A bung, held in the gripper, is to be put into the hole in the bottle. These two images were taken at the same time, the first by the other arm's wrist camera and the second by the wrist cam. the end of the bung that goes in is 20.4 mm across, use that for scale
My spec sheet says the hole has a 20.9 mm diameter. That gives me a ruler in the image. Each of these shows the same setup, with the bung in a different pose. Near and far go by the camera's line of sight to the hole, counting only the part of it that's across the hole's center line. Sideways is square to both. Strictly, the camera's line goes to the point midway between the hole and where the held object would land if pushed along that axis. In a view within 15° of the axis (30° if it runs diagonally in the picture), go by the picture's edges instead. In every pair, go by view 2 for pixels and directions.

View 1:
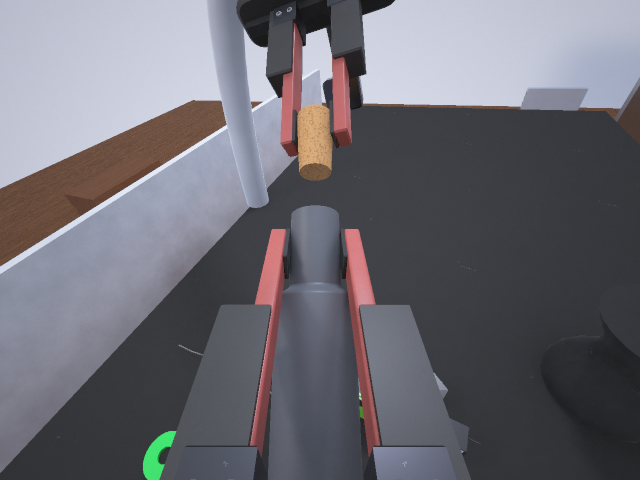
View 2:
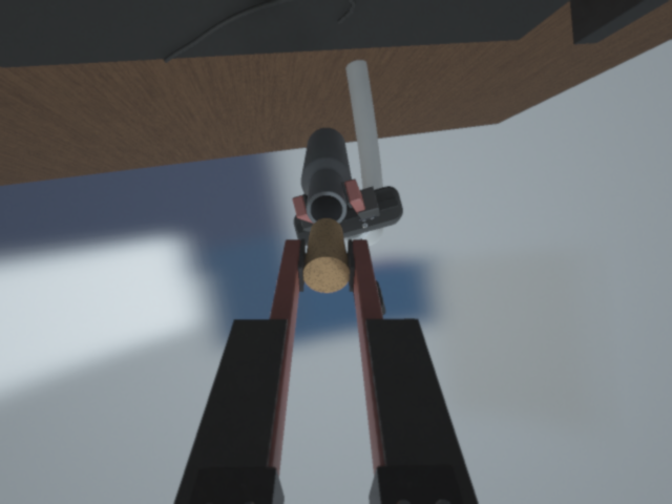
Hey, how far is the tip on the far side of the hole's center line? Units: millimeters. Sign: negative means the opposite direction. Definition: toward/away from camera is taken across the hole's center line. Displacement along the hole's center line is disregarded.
0.0
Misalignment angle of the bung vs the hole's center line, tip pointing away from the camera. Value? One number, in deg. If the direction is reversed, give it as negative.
0
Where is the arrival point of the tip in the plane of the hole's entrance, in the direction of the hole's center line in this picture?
(326, 210)
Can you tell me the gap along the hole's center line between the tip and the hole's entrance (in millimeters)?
26.5 mm

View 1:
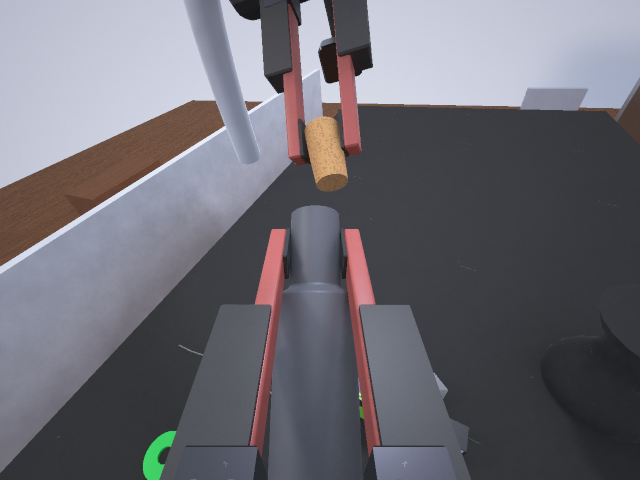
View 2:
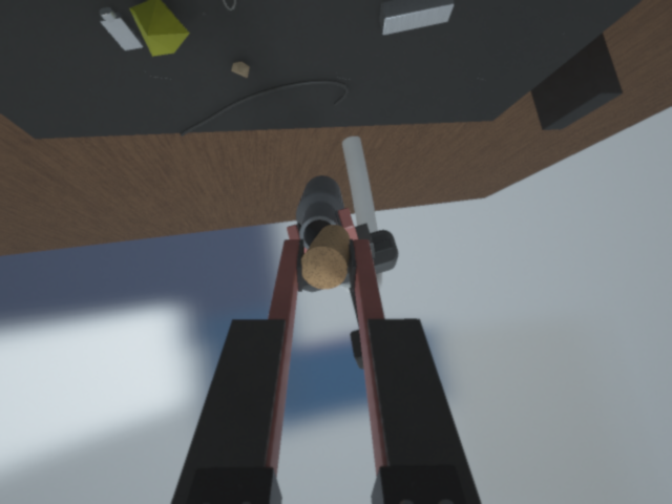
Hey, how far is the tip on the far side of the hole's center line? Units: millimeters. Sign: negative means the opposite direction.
-4.5
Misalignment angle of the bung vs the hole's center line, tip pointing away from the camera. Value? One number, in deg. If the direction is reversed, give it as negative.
-1
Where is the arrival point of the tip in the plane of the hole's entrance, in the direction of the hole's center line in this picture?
(333, 228)
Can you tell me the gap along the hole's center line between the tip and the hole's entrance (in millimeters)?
20.6 mm

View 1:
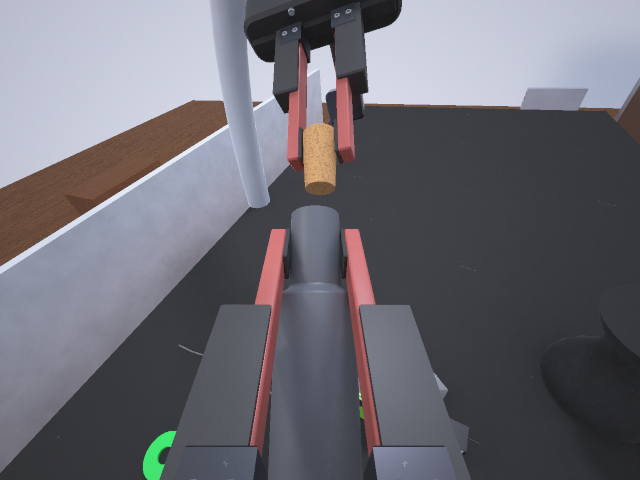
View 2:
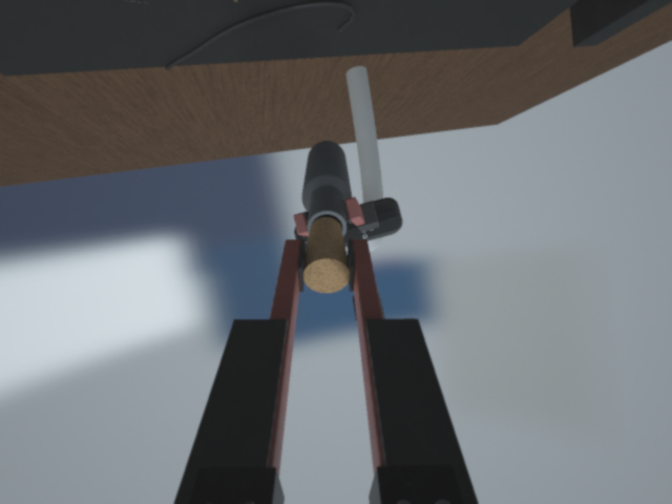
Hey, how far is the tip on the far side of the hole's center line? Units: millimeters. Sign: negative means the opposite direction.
-11.9
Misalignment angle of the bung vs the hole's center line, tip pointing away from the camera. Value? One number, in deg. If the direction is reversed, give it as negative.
-2
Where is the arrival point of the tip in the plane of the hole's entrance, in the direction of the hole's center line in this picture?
(325, 212)
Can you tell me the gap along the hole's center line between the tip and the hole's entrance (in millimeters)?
22.6 mm

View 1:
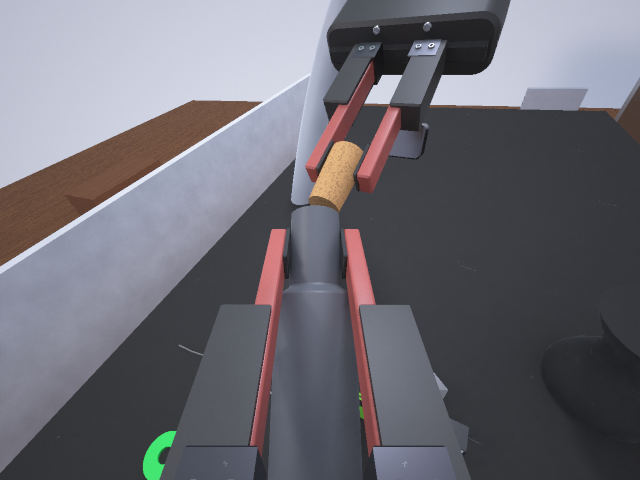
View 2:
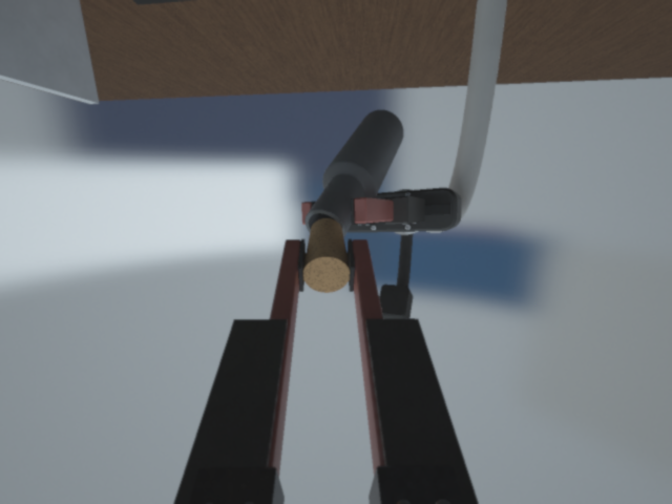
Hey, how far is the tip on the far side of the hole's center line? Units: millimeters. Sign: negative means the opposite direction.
-4.1
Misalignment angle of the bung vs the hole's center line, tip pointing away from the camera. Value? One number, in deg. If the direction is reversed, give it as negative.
19
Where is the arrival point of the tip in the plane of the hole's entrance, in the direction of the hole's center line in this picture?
(330, 225)
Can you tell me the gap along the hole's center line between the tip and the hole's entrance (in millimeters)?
6.2 mm
